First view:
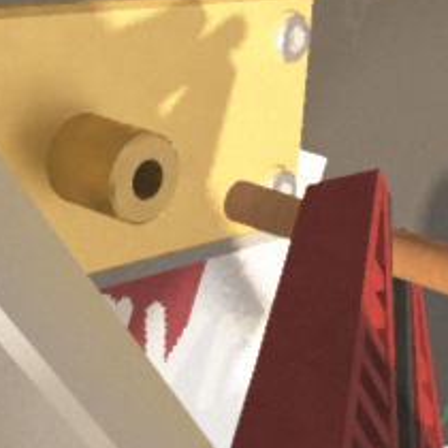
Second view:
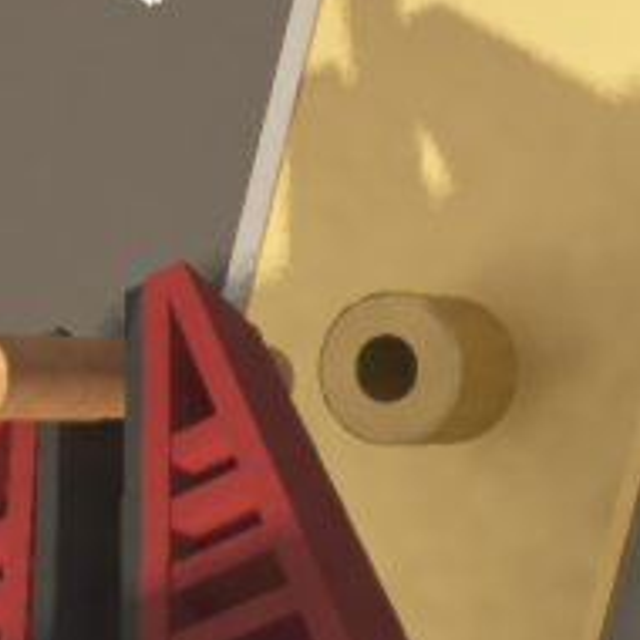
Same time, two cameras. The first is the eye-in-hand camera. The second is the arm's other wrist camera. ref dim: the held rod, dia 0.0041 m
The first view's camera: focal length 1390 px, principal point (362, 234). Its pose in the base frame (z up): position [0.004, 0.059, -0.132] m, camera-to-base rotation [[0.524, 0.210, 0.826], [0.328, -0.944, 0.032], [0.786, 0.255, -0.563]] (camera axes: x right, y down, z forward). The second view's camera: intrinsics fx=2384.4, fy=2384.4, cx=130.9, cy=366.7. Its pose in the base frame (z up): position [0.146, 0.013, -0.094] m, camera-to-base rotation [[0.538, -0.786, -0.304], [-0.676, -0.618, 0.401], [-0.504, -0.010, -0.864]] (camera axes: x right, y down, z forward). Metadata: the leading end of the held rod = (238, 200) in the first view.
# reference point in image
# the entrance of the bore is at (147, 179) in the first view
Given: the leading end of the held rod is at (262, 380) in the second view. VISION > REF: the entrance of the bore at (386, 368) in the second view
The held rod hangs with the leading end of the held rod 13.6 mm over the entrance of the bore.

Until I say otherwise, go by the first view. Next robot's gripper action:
Move the held rod 0.9 mm toward the bottom of the picture and 1.6 mm further from the camera. Then push it straight in.
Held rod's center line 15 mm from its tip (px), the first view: (361, 241)
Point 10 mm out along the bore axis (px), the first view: (219, 203)
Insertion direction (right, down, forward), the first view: [-0.79, -0.25, 0.56]
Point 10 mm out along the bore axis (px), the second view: (316, 367)
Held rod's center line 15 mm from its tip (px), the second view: (132, 378)
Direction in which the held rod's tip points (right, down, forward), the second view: [0.50, 0.01, 0.86]
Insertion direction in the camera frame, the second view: [0.50, 0.01, 0.86]
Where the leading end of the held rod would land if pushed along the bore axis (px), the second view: (362, 381)
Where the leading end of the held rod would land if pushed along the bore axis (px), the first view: (139, 168)

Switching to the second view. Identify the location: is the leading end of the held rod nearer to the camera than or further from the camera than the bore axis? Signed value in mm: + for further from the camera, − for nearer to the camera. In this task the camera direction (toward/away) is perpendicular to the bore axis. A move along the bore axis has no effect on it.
1.6

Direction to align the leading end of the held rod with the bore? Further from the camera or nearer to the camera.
Nearer
